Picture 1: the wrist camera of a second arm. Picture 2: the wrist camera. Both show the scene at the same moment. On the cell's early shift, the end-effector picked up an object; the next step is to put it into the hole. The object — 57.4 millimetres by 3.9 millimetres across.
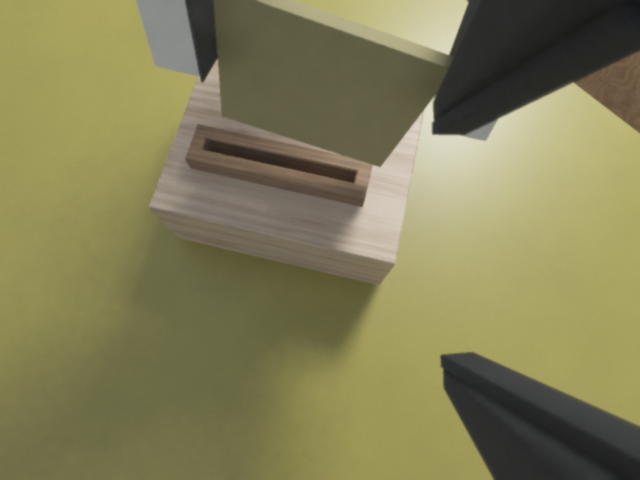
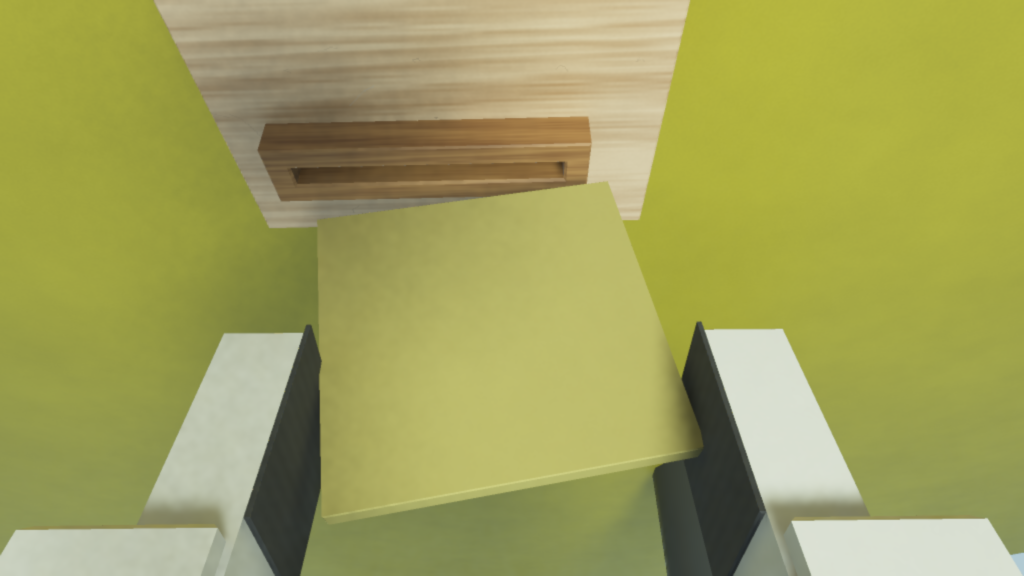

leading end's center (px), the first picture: (303, 137)
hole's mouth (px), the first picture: (279, 160)
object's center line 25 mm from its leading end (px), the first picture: (315, 98)
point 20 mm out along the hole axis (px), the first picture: (274, 132)
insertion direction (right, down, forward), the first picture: [-0.01, 0.30, 0.95]
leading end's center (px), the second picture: (466, 205)
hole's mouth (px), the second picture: (428, 174)
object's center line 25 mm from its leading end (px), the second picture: (486, 310)
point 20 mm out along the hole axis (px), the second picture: (423, 247)
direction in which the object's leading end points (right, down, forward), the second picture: [-0.18, -0.81, 0.56]
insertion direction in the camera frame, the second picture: [-0.02, -0.82, 0.57]
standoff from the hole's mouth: 12.9 mm
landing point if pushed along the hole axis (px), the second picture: (467, 159)
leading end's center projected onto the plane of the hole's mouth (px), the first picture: (304, 155)

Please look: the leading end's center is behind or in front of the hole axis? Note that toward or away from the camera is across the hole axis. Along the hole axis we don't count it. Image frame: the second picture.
in front

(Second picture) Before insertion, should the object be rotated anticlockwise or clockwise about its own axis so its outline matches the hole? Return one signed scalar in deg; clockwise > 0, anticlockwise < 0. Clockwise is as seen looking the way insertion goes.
-1

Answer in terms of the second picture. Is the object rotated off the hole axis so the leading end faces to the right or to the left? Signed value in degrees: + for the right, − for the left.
-9

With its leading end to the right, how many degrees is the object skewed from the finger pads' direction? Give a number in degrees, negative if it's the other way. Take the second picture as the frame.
-10

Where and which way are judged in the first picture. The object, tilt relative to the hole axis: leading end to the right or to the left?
left

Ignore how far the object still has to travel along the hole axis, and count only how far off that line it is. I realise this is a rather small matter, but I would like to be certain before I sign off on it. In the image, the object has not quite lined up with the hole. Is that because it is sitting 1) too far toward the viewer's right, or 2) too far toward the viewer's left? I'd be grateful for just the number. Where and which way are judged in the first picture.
1

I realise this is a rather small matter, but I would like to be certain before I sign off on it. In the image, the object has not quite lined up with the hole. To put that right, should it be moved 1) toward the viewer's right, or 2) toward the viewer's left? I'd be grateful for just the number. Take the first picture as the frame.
2
